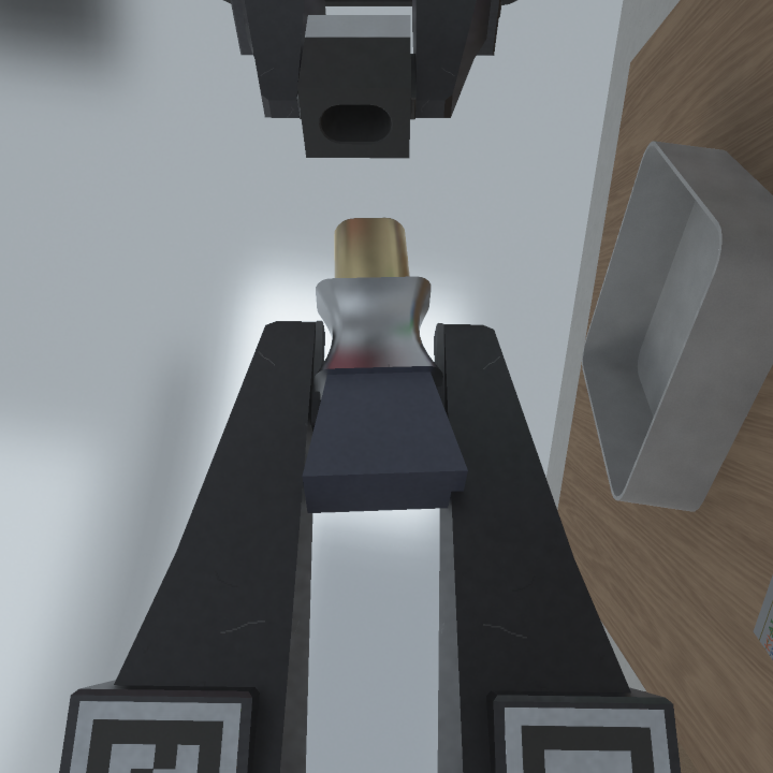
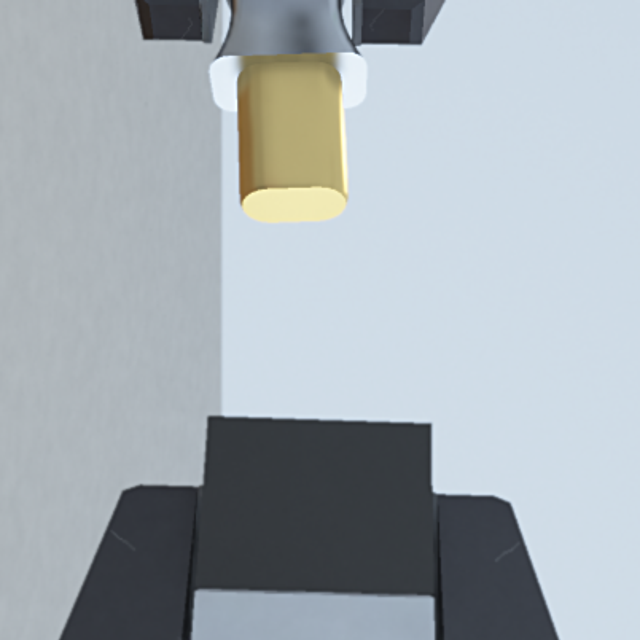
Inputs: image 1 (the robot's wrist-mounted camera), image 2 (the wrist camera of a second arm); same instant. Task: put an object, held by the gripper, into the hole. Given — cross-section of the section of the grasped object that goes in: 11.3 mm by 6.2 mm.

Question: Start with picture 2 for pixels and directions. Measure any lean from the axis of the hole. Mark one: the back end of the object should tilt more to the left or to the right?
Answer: right

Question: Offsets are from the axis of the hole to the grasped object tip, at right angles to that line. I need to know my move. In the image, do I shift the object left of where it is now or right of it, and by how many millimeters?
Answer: Right of it, 3.3 mm

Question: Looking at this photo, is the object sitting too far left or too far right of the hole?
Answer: It's sitting too far left.

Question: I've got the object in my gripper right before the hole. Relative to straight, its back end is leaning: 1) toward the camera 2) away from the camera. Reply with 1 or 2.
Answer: 1

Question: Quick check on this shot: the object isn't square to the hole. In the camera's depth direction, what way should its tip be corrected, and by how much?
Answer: Toward the camera, 5°
